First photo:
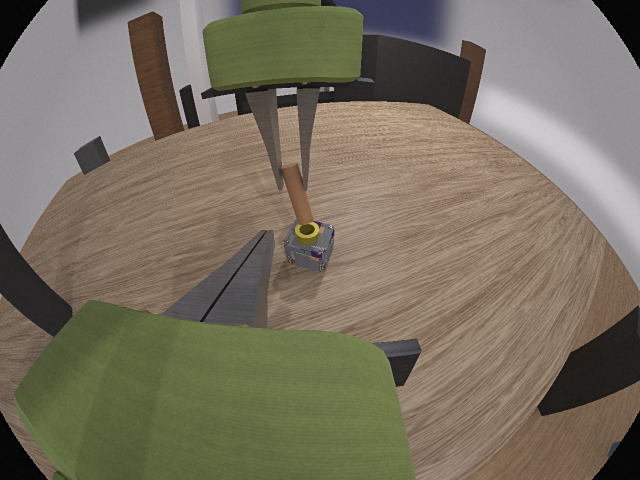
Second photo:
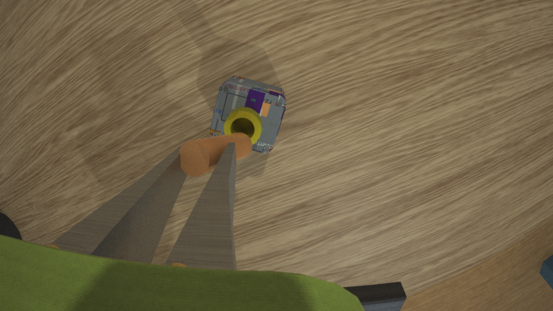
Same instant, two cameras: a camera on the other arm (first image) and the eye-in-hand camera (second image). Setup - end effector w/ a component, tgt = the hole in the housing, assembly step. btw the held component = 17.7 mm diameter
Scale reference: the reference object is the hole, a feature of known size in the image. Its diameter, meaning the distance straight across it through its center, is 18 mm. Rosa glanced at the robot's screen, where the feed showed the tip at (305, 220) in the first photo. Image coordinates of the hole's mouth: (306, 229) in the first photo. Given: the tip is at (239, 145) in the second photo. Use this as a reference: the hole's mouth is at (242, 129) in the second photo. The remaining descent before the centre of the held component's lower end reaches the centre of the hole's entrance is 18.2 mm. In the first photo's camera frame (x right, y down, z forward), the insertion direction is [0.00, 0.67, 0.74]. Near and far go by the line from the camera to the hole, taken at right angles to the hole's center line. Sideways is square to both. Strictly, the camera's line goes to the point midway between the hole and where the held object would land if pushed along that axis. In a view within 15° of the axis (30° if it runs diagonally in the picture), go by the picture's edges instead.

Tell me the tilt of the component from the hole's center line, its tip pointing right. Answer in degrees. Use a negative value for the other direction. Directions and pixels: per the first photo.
+12
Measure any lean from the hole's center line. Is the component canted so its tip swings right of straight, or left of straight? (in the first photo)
Right
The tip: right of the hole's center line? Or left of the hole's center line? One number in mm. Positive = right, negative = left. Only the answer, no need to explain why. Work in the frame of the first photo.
-0.6
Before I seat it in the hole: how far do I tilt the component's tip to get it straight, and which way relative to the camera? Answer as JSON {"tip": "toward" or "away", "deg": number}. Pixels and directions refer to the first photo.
{"tip": "away", "deg": 17}
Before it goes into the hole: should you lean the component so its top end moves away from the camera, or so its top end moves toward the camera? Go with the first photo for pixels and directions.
toward
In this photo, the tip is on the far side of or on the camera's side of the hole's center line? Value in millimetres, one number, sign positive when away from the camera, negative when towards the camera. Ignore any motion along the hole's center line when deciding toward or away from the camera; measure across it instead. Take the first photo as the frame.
-5.4
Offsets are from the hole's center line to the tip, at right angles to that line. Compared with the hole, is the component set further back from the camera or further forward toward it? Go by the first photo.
Further forward
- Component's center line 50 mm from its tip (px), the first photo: (292, 177)
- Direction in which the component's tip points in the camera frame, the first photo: [0.24, 0.82, 0.52]
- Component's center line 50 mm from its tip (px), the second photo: (205, 155)
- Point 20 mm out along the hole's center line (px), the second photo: (239, 138)
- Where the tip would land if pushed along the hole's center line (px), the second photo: (242, 136)
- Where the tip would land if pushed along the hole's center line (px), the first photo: (306, 232)
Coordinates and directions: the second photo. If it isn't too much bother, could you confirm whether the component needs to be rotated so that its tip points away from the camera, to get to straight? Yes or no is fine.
No
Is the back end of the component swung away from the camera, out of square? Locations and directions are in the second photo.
No
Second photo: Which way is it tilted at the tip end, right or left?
right
